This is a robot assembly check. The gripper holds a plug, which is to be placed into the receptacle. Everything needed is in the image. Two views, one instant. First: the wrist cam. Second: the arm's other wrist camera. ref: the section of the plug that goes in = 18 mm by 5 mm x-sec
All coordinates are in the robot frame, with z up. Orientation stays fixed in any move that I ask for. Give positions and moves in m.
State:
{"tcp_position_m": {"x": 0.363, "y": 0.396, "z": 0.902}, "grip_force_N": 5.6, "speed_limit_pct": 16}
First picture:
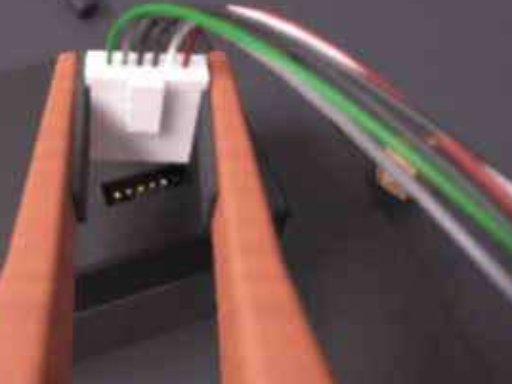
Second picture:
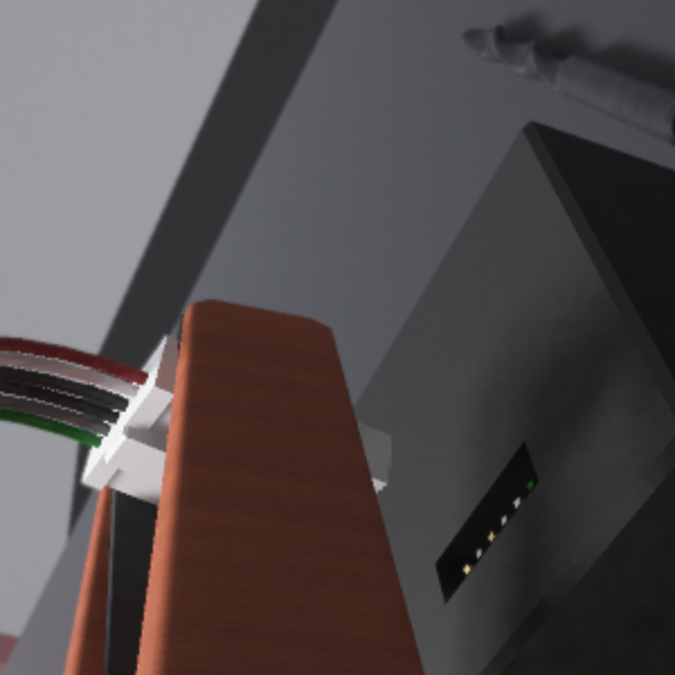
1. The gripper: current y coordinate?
0.396 m

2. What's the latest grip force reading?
5.6 N

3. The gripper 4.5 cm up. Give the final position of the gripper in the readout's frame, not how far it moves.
{"x": 0.363, "y": 0.396, "z": 0.947}

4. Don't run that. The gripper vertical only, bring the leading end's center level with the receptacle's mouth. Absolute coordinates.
{"x": 0.363, "y": 0.396, "z": 0.888}
